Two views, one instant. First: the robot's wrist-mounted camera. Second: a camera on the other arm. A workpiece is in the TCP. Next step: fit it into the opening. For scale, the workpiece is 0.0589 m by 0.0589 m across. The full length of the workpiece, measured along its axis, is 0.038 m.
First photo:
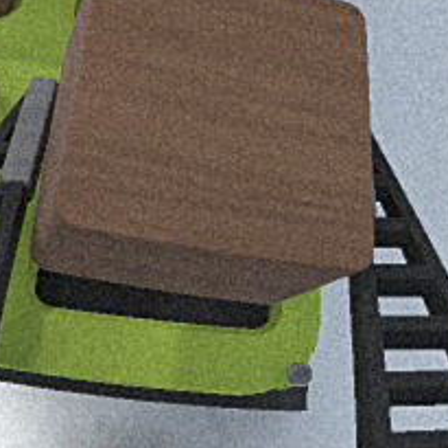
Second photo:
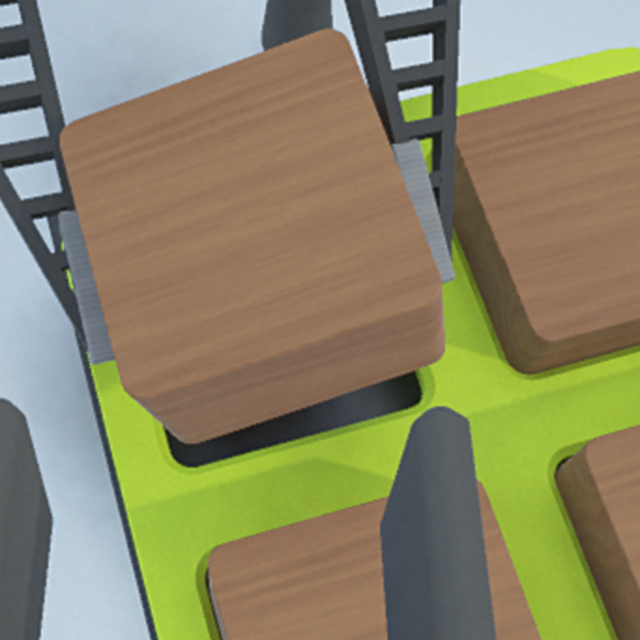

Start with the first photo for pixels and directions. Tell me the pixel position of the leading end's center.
x=173, y=165
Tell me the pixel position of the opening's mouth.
x=163, y=204
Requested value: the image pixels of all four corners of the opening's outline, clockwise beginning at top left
x=66, y=86, x=280, y=114, x=273, y=329, x=30, y=302
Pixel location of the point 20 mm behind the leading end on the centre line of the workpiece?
x=202, y=133
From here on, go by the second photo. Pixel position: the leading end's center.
x=272, y=277
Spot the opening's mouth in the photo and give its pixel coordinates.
x=267, y=314
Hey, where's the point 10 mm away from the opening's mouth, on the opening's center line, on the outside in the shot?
x=268, y=298
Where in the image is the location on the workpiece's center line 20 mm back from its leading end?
x=256, y=242
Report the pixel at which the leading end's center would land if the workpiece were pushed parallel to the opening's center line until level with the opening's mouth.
x=268, y=319
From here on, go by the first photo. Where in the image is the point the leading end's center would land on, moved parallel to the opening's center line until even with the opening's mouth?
x=164, y=199
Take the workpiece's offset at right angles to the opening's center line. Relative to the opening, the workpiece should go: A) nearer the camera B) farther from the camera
A
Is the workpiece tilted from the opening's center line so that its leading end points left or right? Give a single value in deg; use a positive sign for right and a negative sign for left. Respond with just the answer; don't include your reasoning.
-12
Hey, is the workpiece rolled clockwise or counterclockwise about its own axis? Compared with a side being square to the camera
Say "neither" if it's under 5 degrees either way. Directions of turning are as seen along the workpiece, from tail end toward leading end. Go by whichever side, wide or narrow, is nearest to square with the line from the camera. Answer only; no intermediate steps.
Counterclockwise
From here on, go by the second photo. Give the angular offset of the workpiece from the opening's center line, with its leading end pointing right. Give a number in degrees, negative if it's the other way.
11
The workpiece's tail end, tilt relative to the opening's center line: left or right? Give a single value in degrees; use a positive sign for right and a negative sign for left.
-11
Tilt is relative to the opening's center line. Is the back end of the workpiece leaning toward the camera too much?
Yes
